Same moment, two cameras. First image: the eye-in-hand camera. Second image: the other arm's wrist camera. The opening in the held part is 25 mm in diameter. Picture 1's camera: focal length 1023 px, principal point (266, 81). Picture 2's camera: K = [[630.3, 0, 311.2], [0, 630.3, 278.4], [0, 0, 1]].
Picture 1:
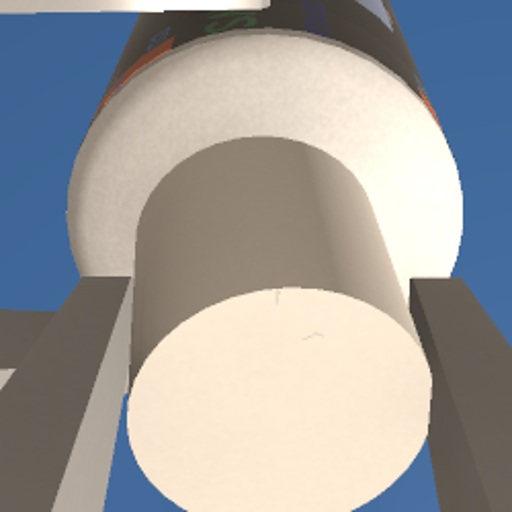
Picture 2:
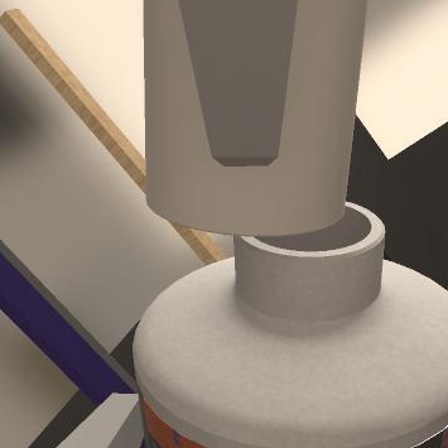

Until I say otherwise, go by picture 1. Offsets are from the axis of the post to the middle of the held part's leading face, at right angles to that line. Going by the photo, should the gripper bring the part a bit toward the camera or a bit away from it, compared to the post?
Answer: A bit away from the camera, 9.3 mm.

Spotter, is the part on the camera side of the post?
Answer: Yes

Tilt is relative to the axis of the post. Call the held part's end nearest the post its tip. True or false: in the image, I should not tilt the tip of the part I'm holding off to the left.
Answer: True

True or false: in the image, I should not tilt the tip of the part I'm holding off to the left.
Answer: True

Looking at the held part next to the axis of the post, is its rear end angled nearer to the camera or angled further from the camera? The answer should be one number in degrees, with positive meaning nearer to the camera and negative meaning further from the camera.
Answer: -4

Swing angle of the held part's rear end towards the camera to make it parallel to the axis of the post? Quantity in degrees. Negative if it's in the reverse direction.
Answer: +4

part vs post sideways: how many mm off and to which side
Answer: 1.0 mm, left

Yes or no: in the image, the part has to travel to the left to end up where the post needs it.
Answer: No
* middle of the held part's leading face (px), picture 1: (256, 242)
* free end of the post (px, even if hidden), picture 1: (263, 294)
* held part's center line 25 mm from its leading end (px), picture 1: (277, 382)
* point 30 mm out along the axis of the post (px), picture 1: (261, 455)
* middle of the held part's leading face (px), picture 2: (247, 204)
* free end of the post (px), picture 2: (309, 223)
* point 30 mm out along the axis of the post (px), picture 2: (312, 12)
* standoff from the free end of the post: 3.7 mm
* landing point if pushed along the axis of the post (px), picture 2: (247, 226)
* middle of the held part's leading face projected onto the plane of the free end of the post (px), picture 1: (257, 228)

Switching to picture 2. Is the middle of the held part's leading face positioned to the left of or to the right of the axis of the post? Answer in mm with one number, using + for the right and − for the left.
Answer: -9.3

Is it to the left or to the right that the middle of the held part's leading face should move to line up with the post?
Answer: right
